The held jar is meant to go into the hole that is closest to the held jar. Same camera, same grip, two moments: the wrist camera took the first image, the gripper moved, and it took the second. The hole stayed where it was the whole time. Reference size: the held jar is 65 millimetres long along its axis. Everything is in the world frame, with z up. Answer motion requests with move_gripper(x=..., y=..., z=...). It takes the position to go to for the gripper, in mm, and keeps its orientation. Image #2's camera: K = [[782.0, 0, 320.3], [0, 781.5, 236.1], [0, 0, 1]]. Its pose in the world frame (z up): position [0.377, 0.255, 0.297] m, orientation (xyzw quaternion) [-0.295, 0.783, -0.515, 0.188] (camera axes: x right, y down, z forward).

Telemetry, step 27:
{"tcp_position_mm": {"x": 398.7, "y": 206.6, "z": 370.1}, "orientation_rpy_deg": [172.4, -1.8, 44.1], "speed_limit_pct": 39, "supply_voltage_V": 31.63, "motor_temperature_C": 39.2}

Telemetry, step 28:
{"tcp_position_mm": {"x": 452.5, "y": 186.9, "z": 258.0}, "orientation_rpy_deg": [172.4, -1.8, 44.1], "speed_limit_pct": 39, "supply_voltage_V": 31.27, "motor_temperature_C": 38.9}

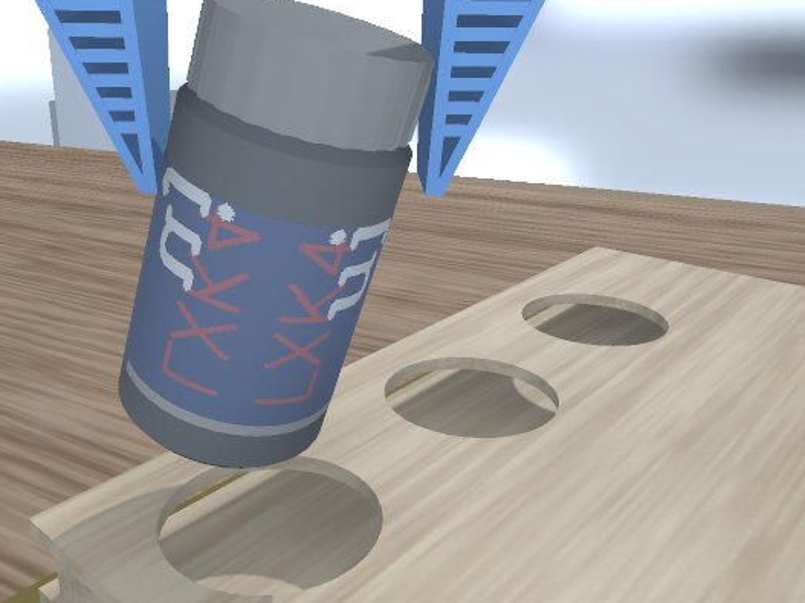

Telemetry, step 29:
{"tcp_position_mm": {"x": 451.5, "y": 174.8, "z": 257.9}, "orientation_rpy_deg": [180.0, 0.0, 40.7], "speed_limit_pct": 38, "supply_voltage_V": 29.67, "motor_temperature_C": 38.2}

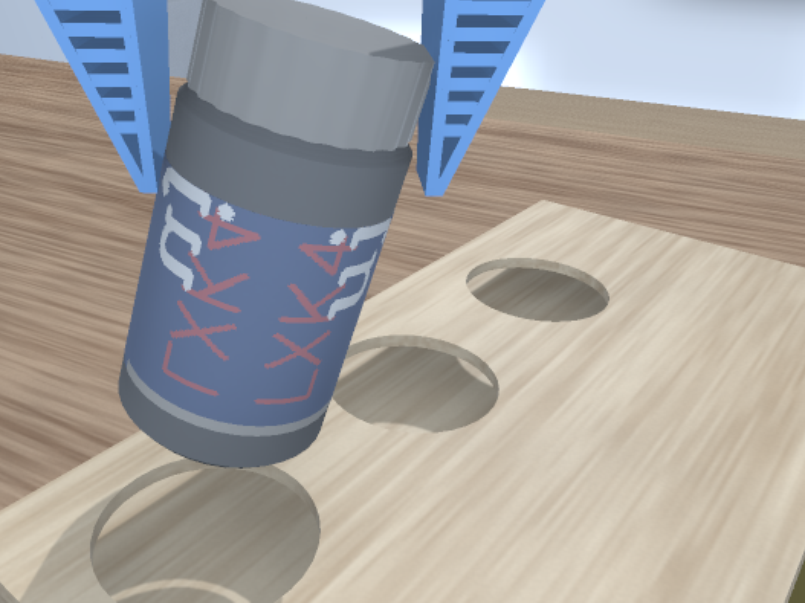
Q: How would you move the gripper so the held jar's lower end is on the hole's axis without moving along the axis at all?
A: move_gripper(x=442.2, y=186.8, z=257.9)

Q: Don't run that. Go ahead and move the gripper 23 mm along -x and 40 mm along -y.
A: move_gripper(x=428.5, y=134.8, z=257.9)

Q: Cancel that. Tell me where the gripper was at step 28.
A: {"x": 452.5, "y": 186.9, "z": 258.0}
